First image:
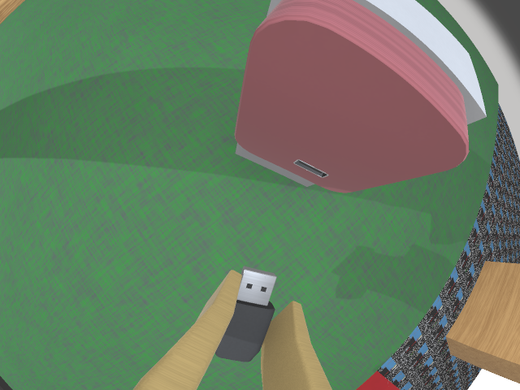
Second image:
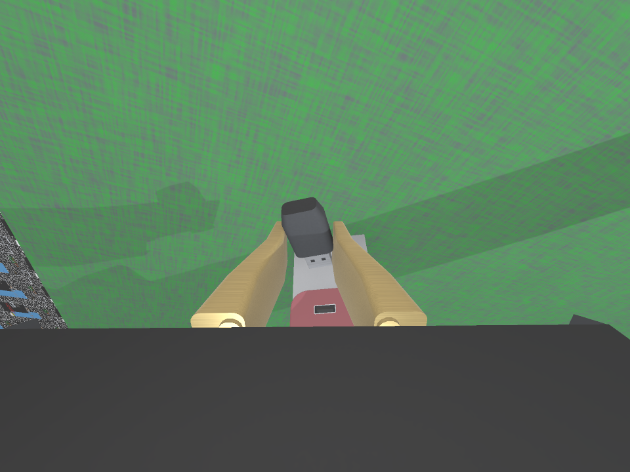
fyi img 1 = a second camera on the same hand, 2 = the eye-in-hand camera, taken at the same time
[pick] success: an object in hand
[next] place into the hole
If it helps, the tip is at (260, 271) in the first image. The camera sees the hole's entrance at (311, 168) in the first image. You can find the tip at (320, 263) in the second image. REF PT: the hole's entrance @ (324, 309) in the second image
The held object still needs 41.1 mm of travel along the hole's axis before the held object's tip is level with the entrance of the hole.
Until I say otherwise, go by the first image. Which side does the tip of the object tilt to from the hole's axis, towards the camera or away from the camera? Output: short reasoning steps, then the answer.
If it were straight, the object would be seen about 100° from end-on
It's seen about 103° from end-on
Its tail end leans 103 - 100 = 3° away from the camera, so its tip points towards the camera
Final answer: Towards
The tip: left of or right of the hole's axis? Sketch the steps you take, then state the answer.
Tip at (260, 271), hole at (311, 168)
Gap along the axis ≈ 41.1 mm
Pushed straight in, it lands at (302, 167)
Its miss has a component of 8.8 px left
Scale that way ≈ 2.67 px/mm
Offset = 8.8 / 2.67 = 3.3 mm
Final answer: Left
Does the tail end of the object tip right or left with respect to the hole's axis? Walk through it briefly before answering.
Tip at (260, 271)
30 mm back along its center line: (238, 339)
If it were straight, that would be at (229, 338)
The difference has a component of 8.1 px right
At about 2.6 px/mm, that's 8.1 / 2.6 = 3.1 mm
Its tail end leans asin(3.1 / 30) = 6° that way, so its tip points left
Final answer: Right
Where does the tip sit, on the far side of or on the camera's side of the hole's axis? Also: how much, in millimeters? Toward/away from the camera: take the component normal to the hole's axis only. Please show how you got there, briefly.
The first image: tip at (260, 271), hole at (311, 168)
The second image: tip at (320, 263), hole at (324, 309)
Let g be the gap along the axis, d the offset away from the first image's camera, and s the offset to the right in the first image
s ≈ -3.3 mm
In the first image it looks 39.3 mm out along the axis: 0.93 g + 0.36 d + 0.01 s = 39.3
In the second image it looks 21.7 mm out along the axis: 0.47 g + 0.88 d - 0.1 s = 21.7
Solving: g = 41.5 mm, d = 2.1 mm
Final answer: 2.1 mm to the far side
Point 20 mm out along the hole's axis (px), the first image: (291, 219)
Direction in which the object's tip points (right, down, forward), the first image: [0.28, -0.95, 0.11]
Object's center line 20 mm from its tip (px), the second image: (310, 236)
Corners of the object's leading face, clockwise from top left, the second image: (309, 261), (332, 258), (333, 265), (309, 269)
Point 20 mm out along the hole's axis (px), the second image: (321, 291)
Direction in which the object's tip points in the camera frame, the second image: [0.25, 0.67, 0.70]
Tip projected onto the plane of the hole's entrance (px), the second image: (328, 303)
